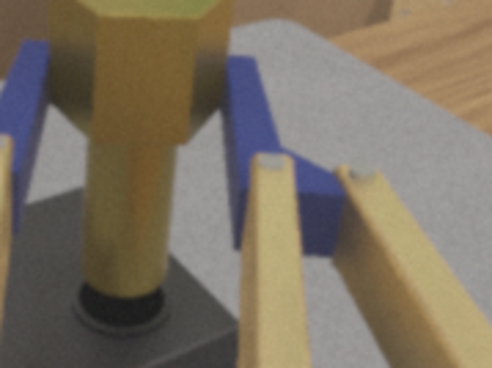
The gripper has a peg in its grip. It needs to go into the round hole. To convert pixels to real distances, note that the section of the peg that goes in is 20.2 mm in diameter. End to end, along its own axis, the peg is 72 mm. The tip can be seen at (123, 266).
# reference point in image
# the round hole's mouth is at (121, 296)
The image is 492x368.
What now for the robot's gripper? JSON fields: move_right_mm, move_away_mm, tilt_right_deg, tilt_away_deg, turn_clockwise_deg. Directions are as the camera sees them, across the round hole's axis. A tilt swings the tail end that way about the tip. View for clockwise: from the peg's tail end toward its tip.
{"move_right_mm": 0.0, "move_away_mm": 0.0, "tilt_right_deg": 0, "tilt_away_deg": 0, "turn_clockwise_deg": 0}
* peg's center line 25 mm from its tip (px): (129, 177)
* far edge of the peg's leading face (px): (125, 239)
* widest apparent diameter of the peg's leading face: 86 px
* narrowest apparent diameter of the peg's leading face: 56 px
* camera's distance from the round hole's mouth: 23.2 cm
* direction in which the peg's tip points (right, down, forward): [-0.06, 0.89, 0.45]
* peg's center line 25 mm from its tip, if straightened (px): (129, 177)
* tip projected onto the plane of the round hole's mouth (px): (121, 296)
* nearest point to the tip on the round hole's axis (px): (123, 266)
